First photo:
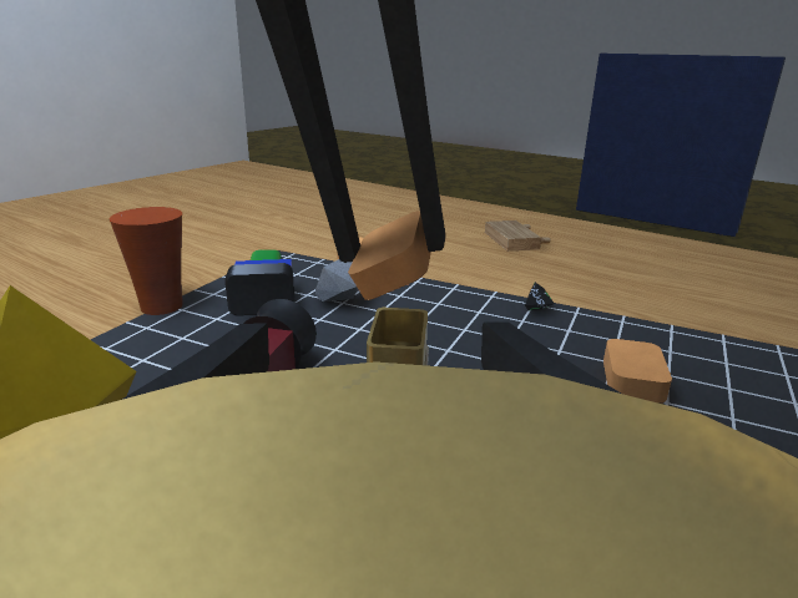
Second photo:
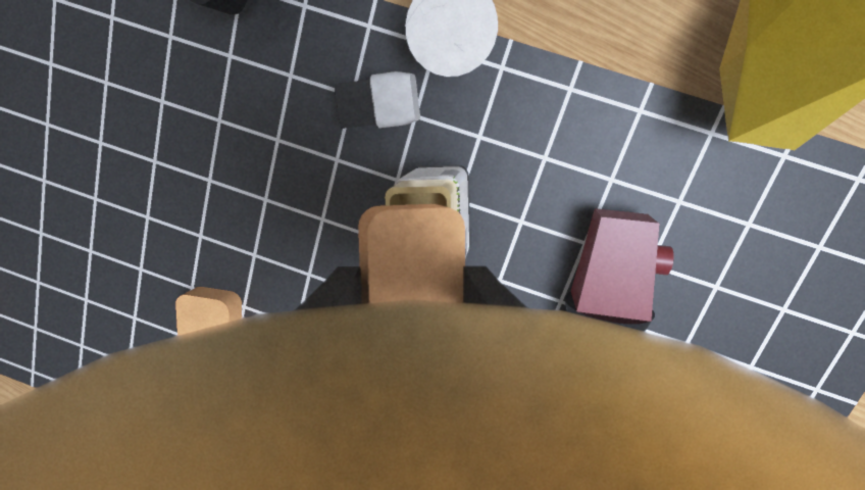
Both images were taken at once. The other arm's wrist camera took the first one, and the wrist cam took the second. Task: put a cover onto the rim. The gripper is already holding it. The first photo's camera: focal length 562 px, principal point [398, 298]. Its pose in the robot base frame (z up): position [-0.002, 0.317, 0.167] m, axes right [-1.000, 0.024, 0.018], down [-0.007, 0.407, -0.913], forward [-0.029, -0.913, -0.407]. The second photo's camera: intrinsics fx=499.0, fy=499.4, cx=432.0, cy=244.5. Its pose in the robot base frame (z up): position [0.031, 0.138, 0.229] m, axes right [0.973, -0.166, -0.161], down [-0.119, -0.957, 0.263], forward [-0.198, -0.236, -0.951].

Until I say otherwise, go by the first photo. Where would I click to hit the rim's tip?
[398, 326]
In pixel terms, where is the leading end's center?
[400, 266]
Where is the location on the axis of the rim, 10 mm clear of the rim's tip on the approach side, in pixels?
[399, 306]
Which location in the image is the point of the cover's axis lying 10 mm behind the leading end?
[389, 246]
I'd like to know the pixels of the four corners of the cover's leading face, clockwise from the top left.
[378, 257], [434, 232], [427, 276], [361, 304]
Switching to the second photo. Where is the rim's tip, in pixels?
[419, 239]
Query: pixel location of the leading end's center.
[405, 274]
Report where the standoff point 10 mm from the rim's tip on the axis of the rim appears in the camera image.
[414, 246]
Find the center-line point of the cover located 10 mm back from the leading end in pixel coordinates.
[415, 281]
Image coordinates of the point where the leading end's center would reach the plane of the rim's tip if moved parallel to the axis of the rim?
[421, 251]
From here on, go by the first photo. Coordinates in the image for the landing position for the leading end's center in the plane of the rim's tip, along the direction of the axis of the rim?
[399, 322]
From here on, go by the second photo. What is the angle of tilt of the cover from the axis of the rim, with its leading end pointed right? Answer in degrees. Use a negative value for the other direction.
-29
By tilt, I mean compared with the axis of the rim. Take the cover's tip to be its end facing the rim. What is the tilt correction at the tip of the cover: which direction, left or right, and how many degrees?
Right, 29°
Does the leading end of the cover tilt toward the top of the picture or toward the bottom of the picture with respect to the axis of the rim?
Down
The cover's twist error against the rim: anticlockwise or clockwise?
The twist error is clockwise.
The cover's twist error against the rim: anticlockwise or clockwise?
The twist error is clockwise.
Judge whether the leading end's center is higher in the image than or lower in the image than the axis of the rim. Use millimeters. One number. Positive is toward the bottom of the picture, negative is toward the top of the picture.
4.6
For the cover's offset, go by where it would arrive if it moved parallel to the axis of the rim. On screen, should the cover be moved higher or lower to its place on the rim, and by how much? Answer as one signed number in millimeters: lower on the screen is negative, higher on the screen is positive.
+4.6 mm
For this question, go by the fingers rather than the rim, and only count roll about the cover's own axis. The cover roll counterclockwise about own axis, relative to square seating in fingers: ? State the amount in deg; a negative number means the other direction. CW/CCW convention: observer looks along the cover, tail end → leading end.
1
